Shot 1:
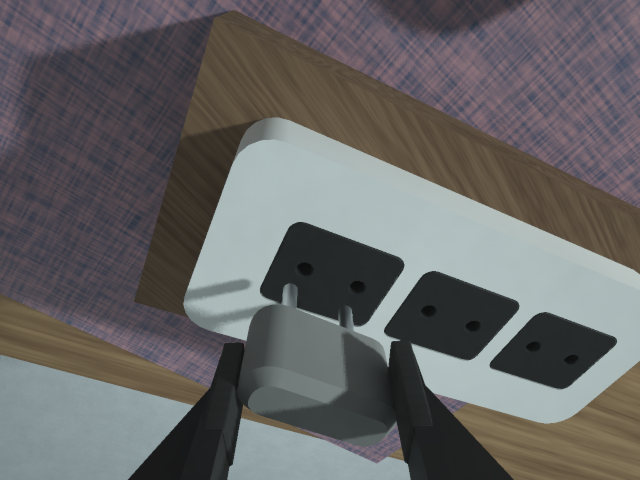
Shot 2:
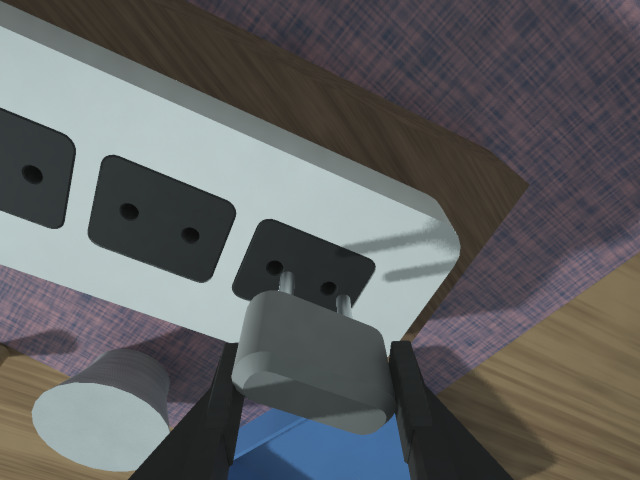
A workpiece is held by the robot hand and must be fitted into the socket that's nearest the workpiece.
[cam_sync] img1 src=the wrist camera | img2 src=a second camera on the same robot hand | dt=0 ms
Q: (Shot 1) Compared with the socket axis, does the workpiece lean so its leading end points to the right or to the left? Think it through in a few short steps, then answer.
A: Leading end at [318, 299]
30 mm back along its center line: [319, 375]
If it were straight, that would be at [323, 377]
The difference has a component of 3.7 px to the left
At about 4.02 px/mm, that's 3.7 / 4.02 = 0.9 mm
Its tail end leans asin(0.9 / 30) = 2° that way, so its leading end points to the right
Answer: Right
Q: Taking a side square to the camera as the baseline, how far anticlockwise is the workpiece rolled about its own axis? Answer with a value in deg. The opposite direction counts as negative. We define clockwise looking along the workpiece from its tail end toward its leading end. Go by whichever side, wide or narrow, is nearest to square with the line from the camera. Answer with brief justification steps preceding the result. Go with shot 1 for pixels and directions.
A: Across its leading end, its midline runs from [284, 285] to [350, 312]
Square to the camera, that would run from [280, 299] to [355, 298]
So it's rolled about 28° clockwise
Answer: -28
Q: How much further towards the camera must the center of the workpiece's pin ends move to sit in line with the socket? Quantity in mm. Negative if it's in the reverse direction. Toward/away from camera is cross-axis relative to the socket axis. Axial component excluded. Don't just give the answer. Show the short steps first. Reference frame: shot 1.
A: Shot 1: leading end at [318, 299], socket at [331, 279]
Shot 2: leading end at [315, 287], socket at [302, 278]
Let g be the gap along the axis, d the offset away from shot 1's camera, and s the offset to the right in shot 1
s ≈ -4.7 mm
In shot 1 it looks 5.8 mm out along the axis: 0.61 g + 0.79 d + 0.02 s = 5.8
In shot 2 it looks 2.4 mm out along the axis: 0.56 g - 0.81 d + 0.15 s = 2.4
Solving: g = 7.7 mm, d = 1.5 mm
Answer: 1.5
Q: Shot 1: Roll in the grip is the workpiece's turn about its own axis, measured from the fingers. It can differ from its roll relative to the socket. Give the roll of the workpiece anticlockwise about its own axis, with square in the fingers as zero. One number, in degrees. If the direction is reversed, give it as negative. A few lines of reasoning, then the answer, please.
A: Across its leading end, its midline runs from [284, 285] to [350, 312]
Square in the fingers, that would run from [280, 299] to [355, 298]
So it's rolled about 27° clockwise
Answer: -27
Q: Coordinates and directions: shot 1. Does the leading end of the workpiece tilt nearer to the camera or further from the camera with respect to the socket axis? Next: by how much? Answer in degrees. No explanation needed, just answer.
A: 2° further
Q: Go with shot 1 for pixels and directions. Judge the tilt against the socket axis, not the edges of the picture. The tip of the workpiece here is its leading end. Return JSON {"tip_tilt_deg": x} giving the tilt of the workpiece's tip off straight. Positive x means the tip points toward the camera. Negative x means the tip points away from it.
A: {"tip_tilt_deg": -2}
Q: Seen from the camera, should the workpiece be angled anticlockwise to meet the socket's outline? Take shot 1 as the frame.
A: Yes
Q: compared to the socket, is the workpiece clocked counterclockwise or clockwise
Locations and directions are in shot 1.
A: clockwise
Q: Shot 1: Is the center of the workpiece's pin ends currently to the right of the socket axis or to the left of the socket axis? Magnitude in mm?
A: 4.7 mm left
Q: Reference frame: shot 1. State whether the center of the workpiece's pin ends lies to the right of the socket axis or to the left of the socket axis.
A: Left
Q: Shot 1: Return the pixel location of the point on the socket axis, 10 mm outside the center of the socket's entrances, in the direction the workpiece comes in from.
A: [333, 299]
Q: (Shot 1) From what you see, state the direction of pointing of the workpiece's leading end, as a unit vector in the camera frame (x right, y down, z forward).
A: [-0.01, -0.51, 0.86]
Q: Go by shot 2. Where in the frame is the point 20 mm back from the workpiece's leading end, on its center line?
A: [316, 333]
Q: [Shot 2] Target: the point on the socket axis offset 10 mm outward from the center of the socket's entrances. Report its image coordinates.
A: [300, 297]
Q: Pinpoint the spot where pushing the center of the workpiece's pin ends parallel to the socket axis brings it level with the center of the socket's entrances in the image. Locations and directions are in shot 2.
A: [316, 274]
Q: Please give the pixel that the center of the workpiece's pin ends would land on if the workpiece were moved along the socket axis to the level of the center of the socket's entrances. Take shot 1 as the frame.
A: [317, 284]
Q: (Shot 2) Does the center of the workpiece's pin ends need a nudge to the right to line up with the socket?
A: No
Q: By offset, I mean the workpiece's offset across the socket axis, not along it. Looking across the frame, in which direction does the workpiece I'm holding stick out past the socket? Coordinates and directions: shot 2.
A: To the right.
